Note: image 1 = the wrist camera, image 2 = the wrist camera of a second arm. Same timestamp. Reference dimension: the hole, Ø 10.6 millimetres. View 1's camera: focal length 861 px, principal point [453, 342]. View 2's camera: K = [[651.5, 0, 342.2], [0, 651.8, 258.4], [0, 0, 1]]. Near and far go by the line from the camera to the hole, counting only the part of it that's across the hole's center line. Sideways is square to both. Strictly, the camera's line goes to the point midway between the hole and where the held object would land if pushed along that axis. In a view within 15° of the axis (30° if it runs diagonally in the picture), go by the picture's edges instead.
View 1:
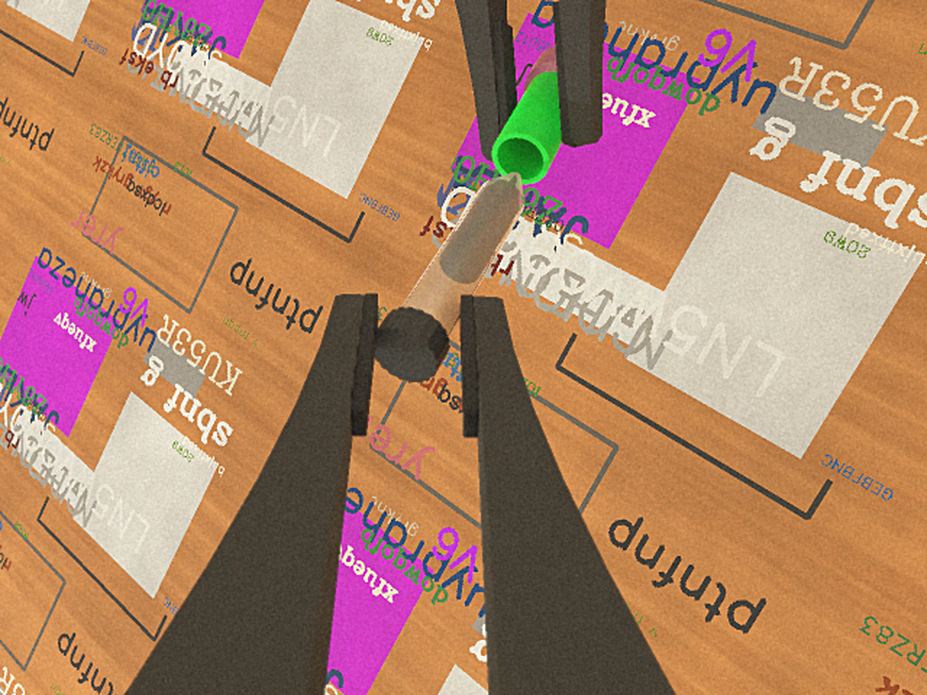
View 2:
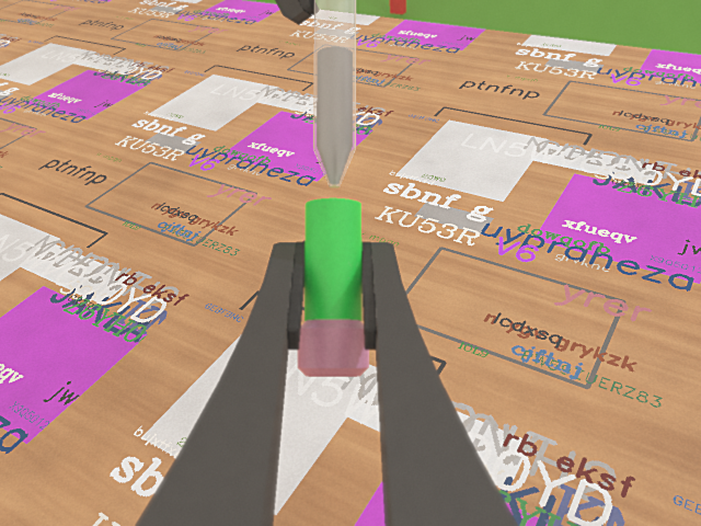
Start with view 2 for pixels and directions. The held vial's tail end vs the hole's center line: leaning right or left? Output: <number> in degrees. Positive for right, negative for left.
0.1

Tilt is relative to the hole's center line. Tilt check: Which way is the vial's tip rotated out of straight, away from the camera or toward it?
The tip is rotated 2.9° away from the camera.

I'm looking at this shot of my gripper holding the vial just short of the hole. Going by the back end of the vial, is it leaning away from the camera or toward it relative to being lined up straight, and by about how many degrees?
Toward the camera, 2.9°

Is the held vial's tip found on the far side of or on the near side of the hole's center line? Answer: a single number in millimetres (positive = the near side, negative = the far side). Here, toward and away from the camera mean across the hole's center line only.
-1.6

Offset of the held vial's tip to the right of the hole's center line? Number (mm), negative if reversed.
0.2

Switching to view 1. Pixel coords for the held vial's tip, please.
[515, 177]

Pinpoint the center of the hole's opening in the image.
[520, 159]

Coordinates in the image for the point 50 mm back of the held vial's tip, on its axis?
[422, 325]

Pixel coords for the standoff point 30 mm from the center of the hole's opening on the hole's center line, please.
[473, 243]

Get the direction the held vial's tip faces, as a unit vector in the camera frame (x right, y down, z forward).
[0.37, -0.65, 0.66]

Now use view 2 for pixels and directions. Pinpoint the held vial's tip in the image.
[334, 186]

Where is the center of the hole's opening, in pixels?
[333, 204]

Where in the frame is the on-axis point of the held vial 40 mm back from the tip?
[335, 22]

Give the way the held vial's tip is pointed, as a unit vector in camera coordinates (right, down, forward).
[0.00, 1.00, -0.09]

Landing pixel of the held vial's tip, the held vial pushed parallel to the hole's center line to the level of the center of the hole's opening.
[334, 206]

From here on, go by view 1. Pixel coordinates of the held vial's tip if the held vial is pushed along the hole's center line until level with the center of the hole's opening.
[522, 165]

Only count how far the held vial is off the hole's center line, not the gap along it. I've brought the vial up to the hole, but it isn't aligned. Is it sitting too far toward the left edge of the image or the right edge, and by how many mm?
The right edge, 1.0 mm

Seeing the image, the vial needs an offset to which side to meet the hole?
The left
